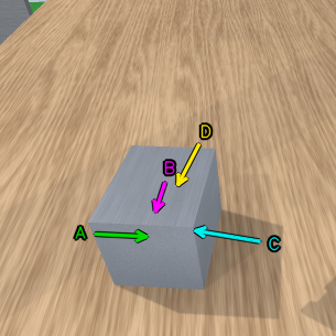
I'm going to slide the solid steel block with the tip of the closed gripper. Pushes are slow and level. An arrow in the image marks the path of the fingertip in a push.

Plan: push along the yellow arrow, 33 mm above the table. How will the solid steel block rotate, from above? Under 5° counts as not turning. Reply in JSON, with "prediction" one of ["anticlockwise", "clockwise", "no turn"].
{"prediction": "no turn"}
